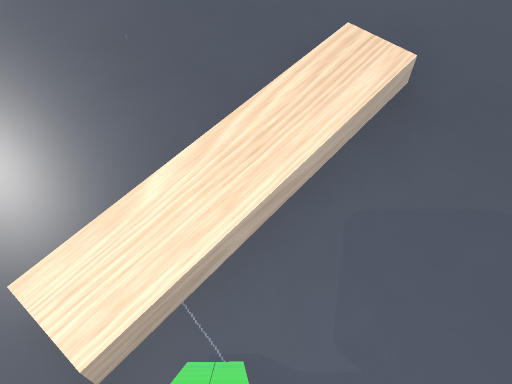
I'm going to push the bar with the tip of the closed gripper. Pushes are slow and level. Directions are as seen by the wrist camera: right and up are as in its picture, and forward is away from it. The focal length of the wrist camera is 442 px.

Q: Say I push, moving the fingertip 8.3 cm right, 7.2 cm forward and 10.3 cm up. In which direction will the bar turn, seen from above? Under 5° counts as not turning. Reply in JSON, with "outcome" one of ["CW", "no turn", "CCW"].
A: {"outcome": "no turn"}

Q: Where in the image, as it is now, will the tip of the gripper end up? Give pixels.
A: [433, 52]
